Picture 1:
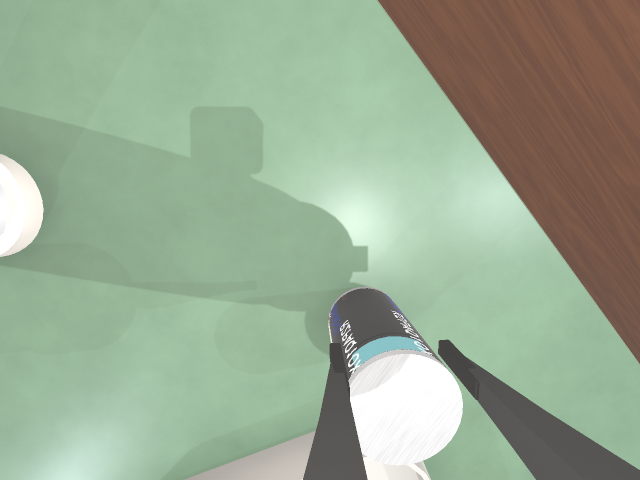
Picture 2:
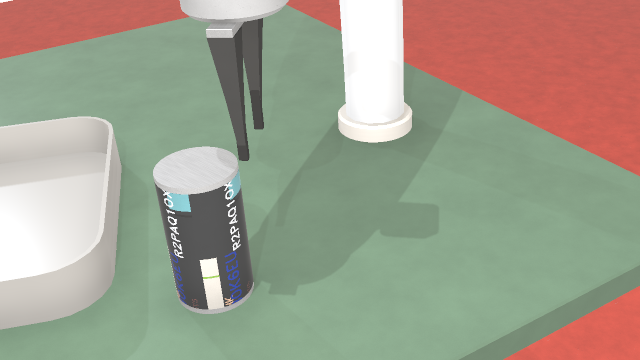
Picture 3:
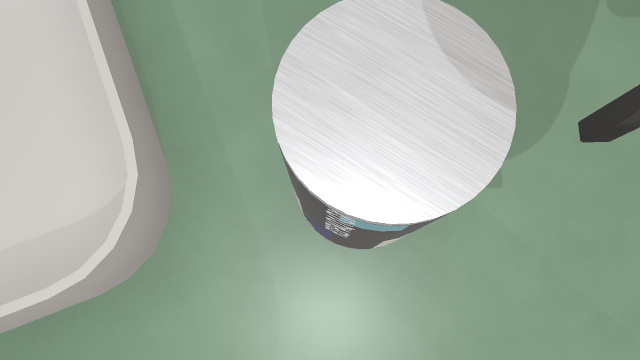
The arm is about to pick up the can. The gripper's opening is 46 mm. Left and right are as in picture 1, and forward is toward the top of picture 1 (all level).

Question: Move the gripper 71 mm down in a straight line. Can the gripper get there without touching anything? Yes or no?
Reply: Yes
